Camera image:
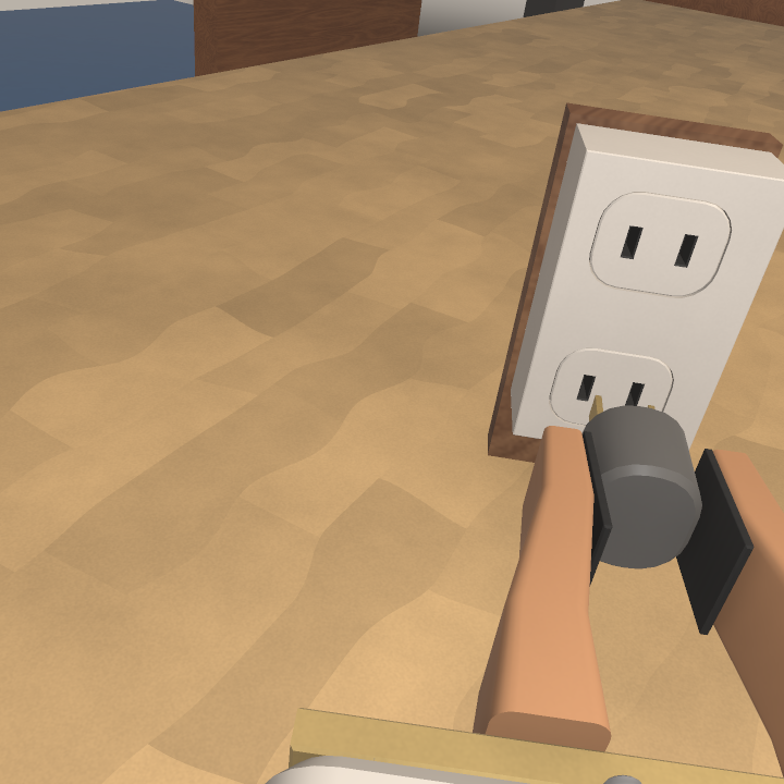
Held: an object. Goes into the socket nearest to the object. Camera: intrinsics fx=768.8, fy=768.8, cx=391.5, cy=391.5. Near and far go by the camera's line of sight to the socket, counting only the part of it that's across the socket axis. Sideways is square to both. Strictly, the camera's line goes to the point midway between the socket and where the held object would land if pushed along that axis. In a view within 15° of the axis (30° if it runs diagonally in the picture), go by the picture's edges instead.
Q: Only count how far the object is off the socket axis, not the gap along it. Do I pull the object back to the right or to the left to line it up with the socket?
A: left

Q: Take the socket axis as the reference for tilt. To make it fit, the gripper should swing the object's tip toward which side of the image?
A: Left

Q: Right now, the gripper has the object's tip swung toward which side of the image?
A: Right

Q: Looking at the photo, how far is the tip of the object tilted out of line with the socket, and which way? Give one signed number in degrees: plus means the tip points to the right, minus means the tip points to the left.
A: 3°

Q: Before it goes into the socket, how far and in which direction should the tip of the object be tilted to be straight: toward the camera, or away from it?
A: 2° toward the camera

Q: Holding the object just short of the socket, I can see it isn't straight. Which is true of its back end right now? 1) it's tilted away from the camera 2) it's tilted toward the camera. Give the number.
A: 2

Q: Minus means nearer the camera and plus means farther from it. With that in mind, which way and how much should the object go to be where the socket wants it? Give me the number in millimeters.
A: +3.2 mm
